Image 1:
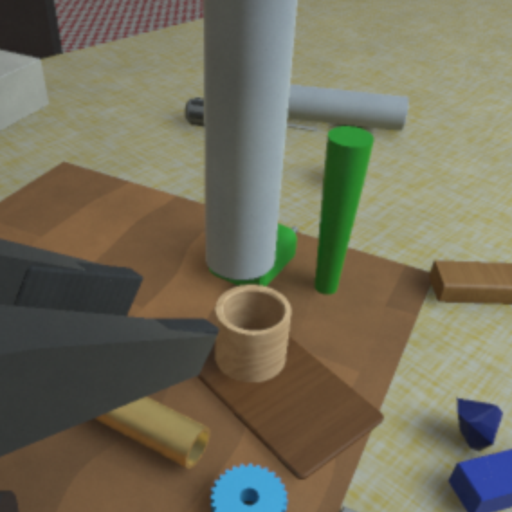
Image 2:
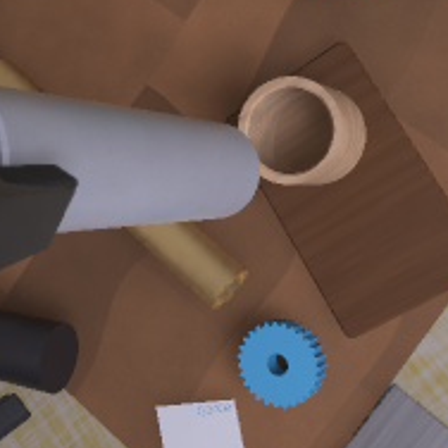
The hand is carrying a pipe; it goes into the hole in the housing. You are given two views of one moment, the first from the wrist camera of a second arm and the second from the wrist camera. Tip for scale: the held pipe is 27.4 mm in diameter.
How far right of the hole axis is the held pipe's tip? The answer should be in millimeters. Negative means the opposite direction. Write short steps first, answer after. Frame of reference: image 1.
Tip at x=240, y=257, hole at x=253, y=308
Gap along the axis ≈ 39.1 mm
Pushed straight in, it lands at x=237, y=329
Its miss has a component of 15.3 px left
Scale that way ≈ 2.23 px/mm
Offset = 15.3 / 2.23 = 6.9 mm
Answer: -6.9
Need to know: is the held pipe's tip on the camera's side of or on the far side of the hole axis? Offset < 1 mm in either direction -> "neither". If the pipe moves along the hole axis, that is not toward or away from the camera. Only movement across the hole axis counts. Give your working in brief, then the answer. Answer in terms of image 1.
Image 1: tip at x=240, y=257, hole at x=253, y=308
Image 2: tip at x=214, y=170, hole at x=288, y=130
Let g be the gap along the axis, d the offset away from image 1's camera, and s the offset to the right in image 1
s ≈ -6.8 mm
In image 1 it looks 19.7 mm out along the axis: 0.75 g + 0.66 d + 0.01 s = 19.7
In image 2 it looks 14.9 mm across the axis (down is positive): -1.0 d - 0.02 s = 14.9
Solving: g = 39.3 mm, d = -14.8 mm
Answer: Camera's side
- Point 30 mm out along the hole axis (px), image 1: x=256, y=255
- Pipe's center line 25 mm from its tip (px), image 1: x=242, y=202
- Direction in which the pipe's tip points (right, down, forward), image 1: [-0.05, 0.74, 0.67]
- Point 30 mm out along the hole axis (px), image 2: x=256, y=124
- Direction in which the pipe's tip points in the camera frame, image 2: [0.48, 0.03, 0.88]
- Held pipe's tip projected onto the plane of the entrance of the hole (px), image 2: x=260, y=172
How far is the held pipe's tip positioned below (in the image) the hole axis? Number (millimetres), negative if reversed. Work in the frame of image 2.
14.3
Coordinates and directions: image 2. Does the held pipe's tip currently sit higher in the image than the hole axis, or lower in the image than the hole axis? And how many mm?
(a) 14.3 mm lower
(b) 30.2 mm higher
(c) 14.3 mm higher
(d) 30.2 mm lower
a
